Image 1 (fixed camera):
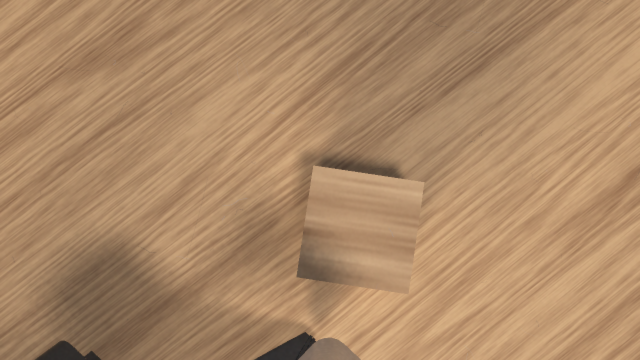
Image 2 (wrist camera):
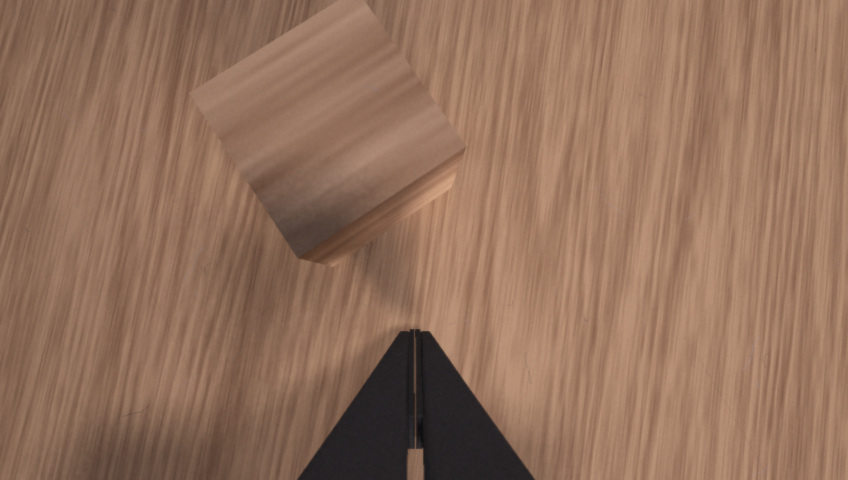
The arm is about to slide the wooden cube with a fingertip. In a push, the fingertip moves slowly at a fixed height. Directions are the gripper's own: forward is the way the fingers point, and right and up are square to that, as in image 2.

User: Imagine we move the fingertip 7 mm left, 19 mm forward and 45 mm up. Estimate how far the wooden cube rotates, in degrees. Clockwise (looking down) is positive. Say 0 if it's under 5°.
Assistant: -16
